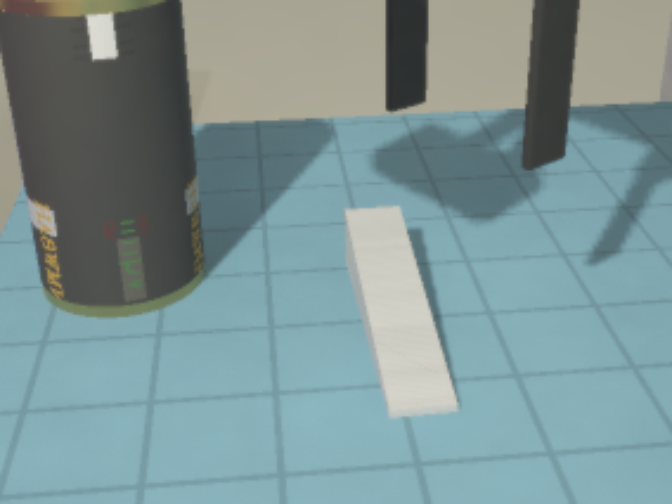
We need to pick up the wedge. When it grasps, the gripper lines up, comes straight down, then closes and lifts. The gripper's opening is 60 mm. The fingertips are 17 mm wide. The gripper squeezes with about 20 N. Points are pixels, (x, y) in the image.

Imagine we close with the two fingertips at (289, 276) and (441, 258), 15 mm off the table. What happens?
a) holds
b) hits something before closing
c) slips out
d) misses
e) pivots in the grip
a
